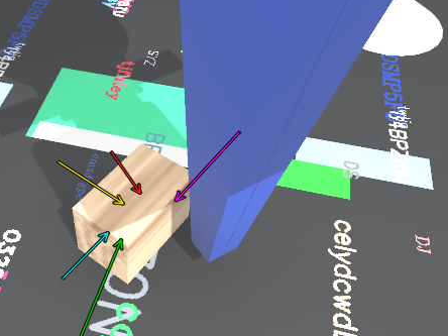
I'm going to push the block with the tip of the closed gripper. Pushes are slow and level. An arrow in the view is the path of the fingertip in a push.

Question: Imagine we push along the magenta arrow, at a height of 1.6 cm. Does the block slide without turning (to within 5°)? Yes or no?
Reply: No
